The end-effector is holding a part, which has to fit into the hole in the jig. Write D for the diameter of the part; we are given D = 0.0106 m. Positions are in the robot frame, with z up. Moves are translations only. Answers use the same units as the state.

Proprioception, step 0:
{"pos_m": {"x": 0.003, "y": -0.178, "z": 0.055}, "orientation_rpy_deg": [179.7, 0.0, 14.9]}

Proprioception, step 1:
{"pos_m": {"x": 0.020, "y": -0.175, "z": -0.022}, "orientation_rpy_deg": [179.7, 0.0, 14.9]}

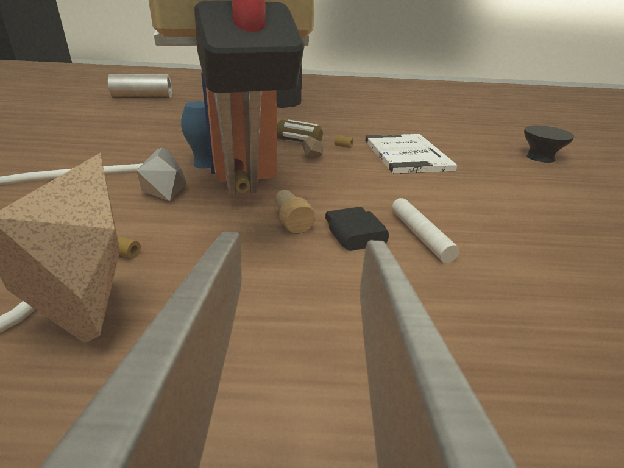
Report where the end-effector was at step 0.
{"x": 0.003, "y": -0.178, "z": 0.055}
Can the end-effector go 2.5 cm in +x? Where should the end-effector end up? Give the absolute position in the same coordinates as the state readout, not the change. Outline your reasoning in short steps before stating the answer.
Now at {"x": 0.020, "y": -0.175, "z": -0.022}
Move by {"x": 0.025, "y": 0.000, "z": 0.000}
x: 0.020 + 0.025 = 0.045
y: -0.175 + 0.000 = -0.175
z: -0.022 + 0.000 = -0.022
Answer: {"x": 0.045, "y": -0.175, "z": -0.022}
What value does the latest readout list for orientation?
[179.7, 0.0, 14.9]
